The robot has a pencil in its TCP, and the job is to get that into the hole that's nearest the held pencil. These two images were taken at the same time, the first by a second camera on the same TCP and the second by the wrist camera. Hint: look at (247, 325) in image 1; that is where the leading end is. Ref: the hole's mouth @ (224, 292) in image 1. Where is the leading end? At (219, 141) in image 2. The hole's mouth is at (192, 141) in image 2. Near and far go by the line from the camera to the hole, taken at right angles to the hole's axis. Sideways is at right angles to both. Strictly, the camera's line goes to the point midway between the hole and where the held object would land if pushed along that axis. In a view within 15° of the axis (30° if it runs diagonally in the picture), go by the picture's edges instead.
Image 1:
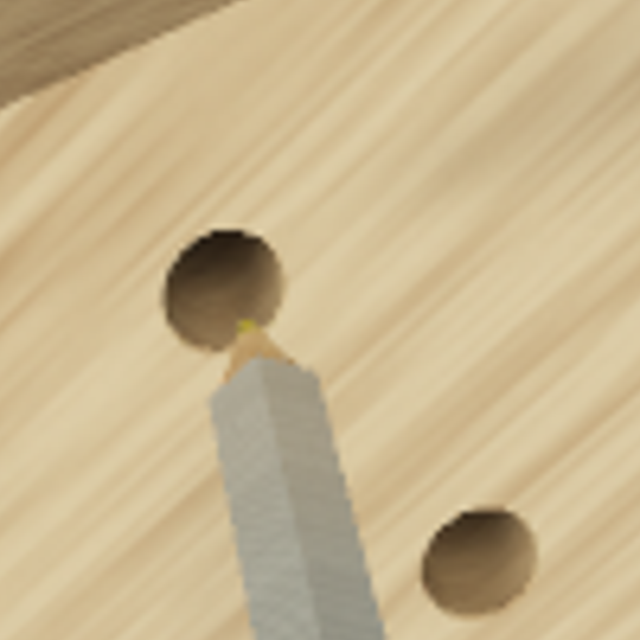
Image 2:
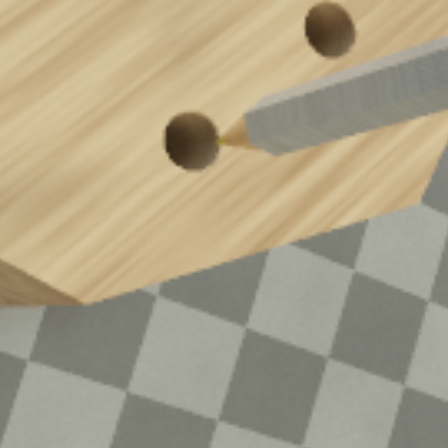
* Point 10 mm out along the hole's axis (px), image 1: (246, 346)
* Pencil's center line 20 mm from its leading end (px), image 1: (279, 467)
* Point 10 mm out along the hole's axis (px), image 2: (225, 134)
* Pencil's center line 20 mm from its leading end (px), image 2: (299, 117)
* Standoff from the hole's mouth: 9 mm
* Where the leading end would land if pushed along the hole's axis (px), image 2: (190, 147)
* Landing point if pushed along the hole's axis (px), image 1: (228, 278)
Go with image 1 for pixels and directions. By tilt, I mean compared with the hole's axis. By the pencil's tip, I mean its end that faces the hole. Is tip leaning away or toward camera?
toward
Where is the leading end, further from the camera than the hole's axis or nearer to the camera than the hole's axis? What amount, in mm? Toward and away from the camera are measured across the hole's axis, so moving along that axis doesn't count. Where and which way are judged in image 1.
Nearer, 1 mm
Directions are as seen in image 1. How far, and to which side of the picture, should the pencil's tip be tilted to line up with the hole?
4° to the left
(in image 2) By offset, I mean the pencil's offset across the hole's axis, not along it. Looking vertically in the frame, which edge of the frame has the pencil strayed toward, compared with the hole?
The bottom edge
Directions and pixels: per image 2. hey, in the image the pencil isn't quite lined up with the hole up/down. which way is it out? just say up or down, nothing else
down
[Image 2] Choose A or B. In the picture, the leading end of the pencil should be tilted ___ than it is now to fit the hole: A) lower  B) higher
B
